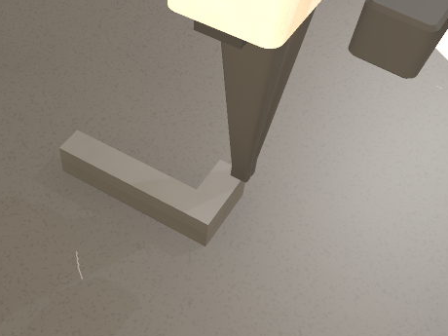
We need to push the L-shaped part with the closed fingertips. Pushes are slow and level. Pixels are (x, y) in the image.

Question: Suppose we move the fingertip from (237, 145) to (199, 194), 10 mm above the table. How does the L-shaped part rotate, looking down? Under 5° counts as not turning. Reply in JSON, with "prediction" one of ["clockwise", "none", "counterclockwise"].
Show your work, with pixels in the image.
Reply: In the image, it goes mostly down.
The center of mass is at (155, 187).
The push's line passes right of the center of mass.
Pushing down, right of the center of mass, turns it clockwise.
Answer: {"prediction": "clockwise"}
